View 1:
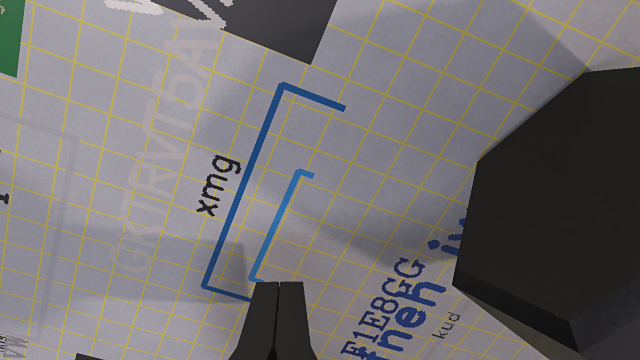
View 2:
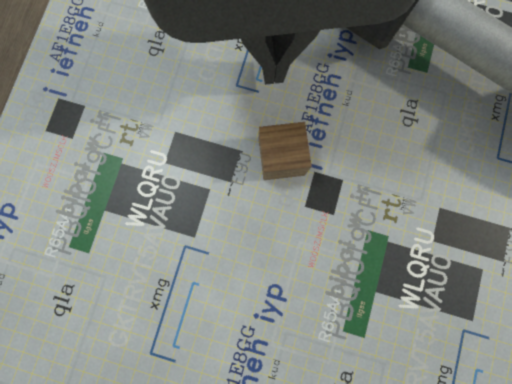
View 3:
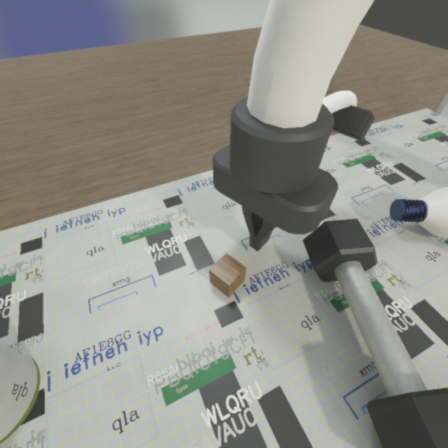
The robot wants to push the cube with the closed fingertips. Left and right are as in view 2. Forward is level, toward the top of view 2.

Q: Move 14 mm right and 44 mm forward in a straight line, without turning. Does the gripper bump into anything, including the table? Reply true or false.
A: false
